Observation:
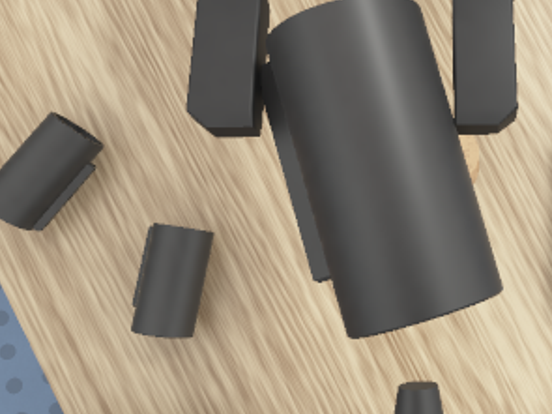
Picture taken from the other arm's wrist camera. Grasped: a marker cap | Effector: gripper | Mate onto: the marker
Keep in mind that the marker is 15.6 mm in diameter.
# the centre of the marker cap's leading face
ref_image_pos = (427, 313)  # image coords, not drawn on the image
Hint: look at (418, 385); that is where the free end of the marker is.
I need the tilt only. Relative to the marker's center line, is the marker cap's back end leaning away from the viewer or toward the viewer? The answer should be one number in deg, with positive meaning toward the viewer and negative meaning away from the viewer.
-2

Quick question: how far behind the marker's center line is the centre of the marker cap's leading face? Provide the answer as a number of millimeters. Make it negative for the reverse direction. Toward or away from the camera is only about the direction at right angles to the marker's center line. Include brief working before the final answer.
Leading end at (427, 313), marker at (418, 385)
Gap along the axis ≈ 8.0 mm
Pushed straight on, it lands at (428, 380)
Its miss has a component of 4.8 px away from the viewer
Scale that way ≈ 1.88 px/mm
Offset = 4.8 / 1.88 = 2.6 mm
Final answer: 2.6

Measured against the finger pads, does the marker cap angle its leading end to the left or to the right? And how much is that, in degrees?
right, 15 deg

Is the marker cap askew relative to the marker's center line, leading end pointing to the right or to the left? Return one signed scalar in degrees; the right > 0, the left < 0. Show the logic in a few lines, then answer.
Leading end at (427, 313)
30 mm back along its center line: (359, 80)
If it were straight, that would be at (423, 69)
The difference has a component of 63.8 px to the left
At about 8.15 px/mm, that's 63.8 / 8.15 = 7.8 mm
Its back end leans asin(7.8 / 30) = 15° that way, so its leading end points to the right
Final answer: 15

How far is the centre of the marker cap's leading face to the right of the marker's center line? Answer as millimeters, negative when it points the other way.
1.2

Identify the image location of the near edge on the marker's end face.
(418, 390)

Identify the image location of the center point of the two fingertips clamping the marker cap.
(356, 130)

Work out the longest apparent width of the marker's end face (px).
40 px

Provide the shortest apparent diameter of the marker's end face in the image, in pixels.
9 px

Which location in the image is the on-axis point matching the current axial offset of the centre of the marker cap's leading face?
(417, 316)
